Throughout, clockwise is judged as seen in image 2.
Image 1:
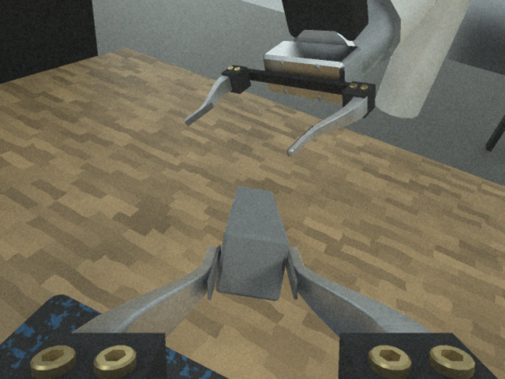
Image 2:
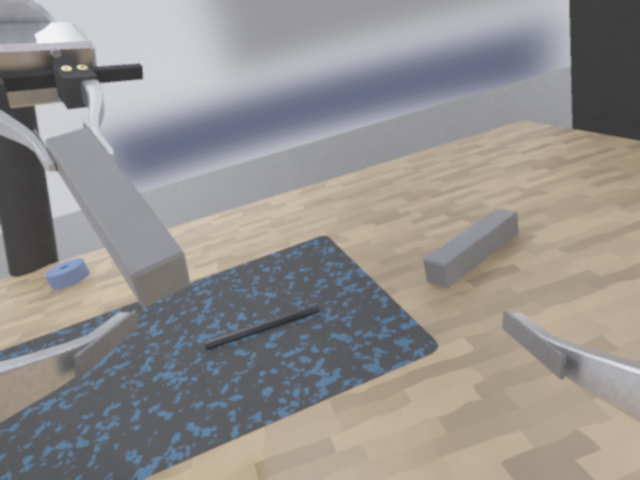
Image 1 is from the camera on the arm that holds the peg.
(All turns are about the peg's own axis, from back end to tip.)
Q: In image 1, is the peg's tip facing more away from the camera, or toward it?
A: Away
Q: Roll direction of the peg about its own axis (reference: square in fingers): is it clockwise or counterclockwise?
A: Counterclockwise
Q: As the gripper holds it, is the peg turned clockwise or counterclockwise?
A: Counterclockwise
